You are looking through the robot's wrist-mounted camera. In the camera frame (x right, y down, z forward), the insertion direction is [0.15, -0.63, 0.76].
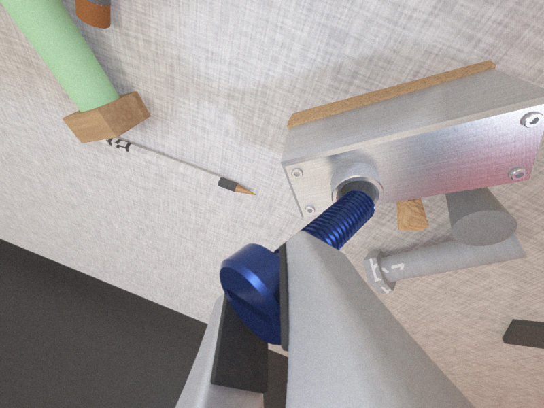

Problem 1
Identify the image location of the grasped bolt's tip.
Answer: (359, 204)

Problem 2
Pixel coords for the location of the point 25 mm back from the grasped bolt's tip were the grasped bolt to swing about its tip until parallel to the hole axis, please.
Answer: (369, 262)

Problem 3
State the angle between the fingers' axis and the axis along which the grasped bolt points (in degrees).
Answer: 43

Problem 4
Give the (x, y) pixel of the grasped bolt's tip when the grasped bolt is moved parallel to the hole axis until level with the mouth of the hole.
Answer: (357, 196)

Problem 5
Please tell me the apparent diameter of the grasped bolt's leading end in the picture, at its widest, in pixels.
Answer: 34

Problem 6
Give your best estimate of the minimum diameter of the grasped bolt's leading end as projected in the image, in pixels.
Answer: 26

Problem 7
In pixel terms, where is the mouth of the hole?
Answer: (357, 196)

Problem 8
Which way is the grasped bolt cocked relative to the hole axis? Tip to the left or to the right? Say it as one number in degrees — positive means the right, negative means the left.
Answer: +31

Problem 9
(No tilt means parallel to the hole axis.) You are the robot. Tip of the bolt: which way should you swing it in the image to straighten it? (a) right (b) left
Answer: b

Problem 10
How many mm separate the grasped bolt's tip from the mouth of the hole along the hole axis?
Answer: 4.7 mm

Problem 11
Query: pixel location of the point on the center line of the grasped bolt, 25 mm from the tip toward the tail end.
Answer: (318, 241)

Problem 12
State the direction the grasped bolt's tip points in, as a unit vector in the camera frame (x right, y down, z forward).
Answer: [0.68, -0.42, 0.60]

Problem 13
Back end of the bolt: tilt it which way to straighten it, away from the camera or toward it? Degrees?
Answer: Away from the camera, 16°

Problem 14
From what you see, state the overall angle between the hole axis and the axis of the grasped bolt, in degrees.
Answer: 34
